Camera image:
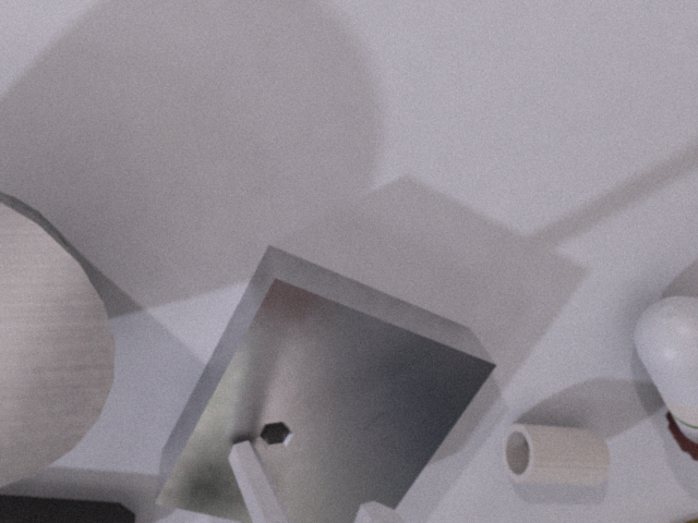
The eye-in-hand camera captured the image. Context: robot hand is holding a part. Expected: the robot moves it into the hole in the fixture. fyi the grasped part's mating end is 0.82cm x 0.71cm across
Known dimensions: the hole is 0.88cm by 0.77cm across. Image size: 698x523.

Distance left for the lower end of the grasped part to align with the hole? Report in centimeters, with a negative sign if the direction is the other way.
-0.94
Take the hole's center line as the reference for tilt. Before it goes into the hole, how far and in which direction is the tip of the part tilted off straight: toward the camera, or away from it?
14° away from the camera
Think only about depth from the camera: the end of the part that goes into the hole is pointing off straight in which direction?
Away from the camera
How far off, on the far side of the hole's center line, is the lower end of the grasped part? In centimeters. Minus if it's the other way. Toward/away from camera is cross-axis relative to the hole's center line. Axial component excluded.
0.26
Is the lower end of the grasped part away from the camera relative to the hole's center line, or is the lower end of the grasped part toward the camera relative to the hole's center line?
away
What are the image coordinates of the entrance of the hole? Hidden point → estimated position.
x=275, y=435
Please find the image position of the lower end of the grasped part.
x=242, y=453
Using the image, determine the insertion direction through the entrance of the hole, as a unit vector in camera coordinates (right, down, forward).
[-0.20, -0.42, 0.88]
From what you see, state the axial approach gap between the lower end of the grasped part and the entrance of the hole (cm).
0.23 cm
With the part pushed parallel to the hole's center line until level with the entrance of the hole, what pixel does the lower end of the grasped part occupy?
x=242, y=447
